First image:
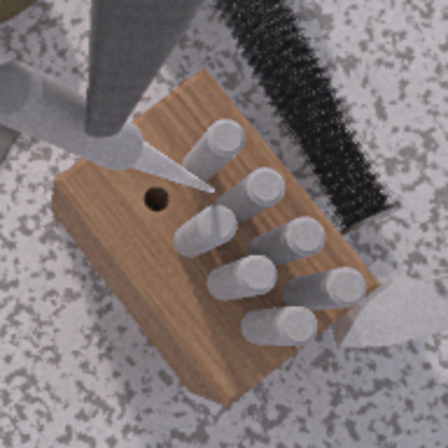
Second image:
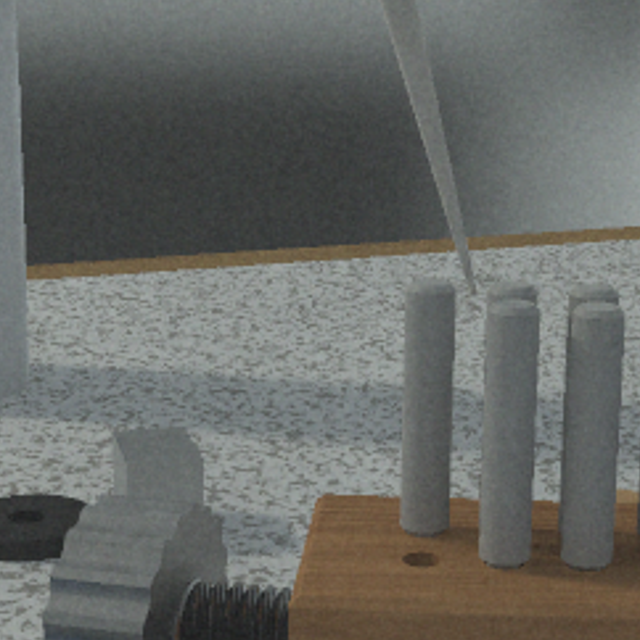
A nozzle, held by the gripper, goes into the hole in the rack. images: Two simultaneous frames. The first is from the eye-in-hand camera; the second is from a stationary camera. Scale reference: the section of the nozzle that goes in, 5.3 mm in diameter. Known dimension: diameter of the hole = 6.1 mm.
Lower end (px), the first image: (212, 190)
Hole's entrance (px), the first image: (156, 199)
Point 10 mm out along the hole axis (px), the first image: (161, 193)
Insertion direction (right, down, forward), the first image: [0.00, 0.20, 0.98]
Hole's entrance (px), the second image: (421, 559)
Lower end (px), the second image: (474, 294)
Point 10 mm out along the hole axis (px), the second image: (423, 497)
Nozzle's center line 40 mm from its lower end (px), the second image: (410, 50)
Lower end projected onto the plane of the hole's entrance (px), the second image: (465, 553)
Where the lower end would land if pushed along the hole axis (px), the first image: (184, 213)
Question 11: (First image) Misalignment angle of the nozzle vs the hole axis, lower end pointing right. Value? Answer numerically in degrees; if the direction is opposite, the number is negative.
23.4
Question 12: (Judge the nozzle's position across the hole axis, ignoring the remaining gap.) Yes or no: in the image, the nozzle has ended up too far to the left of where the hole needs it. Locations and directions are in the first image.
No
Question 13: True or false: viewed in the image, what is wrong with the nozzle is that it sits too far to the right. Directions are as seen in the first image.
True
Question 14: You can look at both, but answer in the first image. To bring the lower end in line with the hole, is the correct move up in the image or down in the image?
Up
